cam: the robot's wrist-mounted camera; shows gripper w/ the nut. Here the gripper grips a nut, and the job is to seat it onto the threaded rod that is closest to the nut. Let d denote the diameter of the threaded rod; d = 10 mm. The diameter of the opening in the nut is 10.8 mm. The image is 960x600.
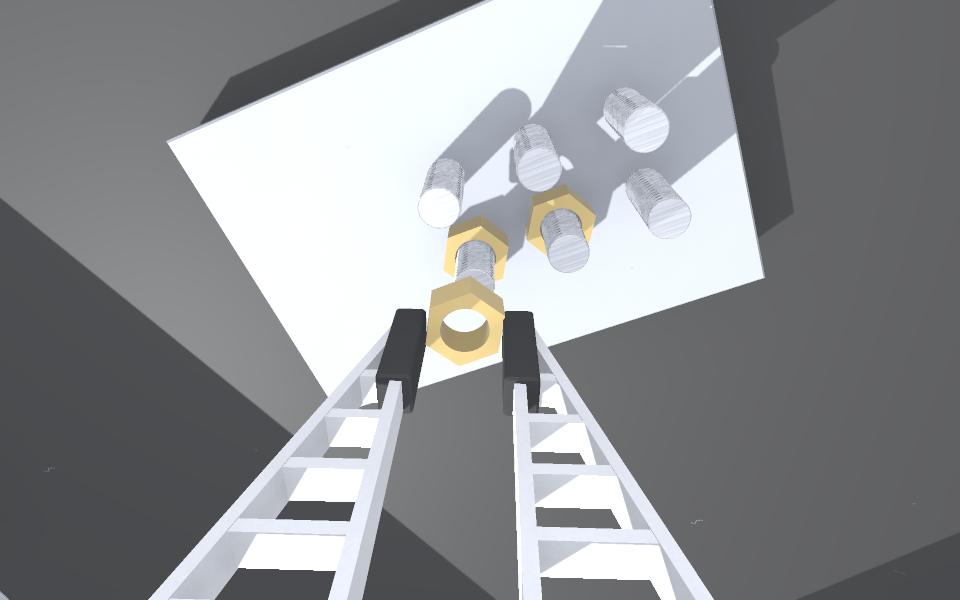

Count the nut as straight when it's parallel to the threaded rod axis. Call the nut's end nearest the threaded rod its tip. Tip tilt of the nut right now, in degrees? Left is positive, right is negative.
+3°
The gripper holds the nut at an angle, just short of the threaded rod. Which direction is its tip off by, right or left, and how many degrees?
Left, 3 degrees
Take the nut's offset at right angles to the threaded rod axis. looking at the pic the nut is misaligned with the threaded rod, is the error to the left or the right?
to the left
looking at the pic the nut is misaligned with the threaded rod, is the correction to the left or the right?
to the right
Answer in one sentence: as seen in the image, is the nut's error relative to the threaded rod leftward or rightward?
Its error is leftward.
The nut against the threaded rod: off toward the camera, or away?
away
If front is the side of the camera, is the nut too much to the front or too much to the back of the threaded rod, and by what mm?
Too much to the back, 2.4 mm.
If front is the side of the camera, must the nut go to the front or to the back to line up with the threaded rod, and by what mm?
To the front, 2.4 mm.
